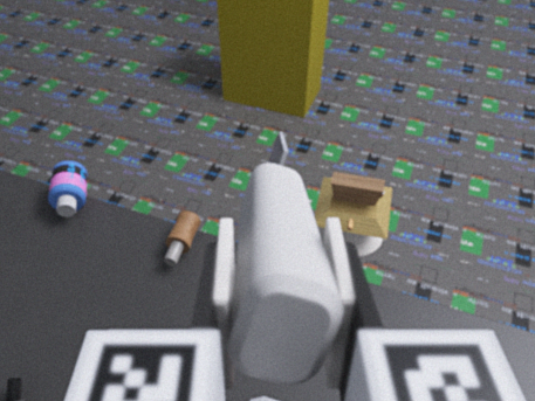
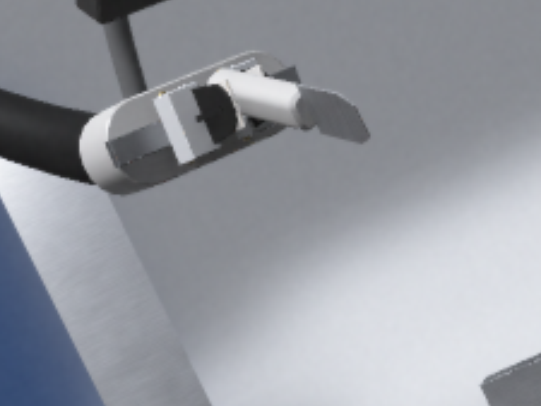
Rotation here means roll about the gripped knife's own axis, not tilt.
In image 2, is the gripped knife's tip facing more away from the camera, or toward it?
toward

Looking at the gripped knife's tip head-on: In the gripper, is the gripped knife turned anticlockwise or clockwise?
anticlockwise

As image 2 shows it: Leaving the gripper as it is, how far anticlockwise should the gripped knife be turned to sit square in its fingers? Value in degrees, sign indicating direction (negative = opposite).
-18
